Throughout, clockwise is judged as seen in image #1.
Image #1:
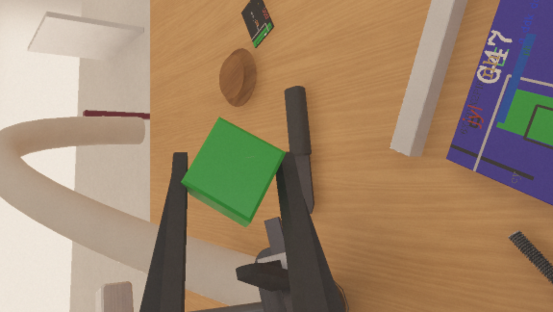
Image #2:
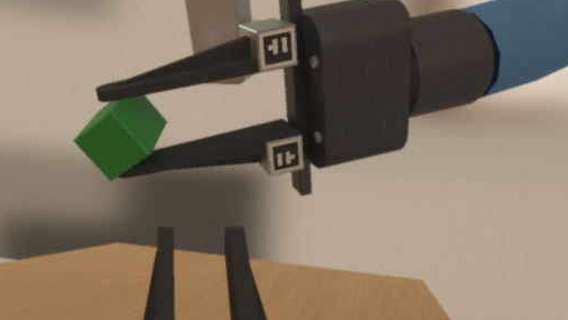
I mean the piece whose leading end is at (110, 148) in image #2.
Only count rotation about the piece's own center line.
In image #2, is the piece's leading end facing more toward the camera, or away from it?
toward
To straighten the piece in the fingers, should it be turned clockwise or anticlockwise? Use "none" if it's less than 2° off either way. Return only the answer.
anticlockwise
